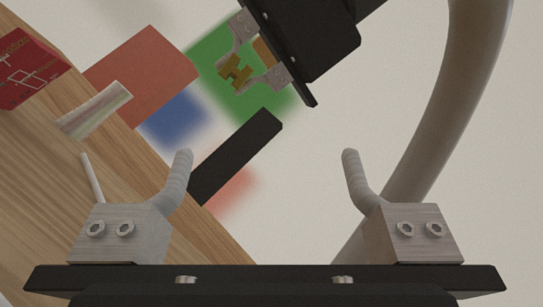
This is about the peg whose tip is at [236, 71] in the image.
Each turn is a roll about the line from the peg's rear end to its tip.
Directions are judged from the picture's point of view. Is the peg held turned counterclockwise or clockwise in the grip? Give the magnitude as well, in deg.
Counterclockwise, 14 degrees
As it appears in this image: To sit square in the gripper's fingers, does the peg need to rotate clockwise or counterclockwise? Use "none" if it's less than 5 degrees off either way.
Clockwise
